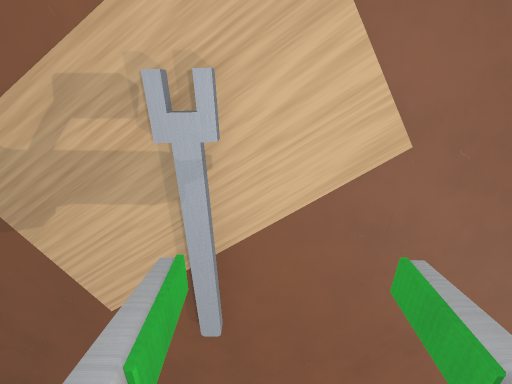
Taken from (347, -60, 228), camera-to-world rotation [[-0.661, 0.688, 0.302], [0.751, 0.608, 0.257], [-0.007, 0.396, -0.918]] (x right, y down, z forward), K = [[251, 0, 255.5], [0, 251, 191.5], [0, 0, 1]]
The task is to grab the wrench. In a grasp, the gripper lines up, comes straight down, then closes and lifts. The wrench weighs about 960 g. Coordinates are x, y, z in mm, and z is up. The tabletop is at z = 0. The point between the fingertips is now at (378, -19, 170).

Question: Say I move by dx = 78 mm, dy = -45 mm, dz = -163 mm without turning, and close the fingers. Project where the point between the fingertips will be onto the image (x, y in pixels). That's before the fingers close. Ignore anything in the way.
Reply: (176, 176)

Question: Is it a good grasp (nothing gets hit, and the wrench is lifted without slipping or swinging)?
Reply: No.
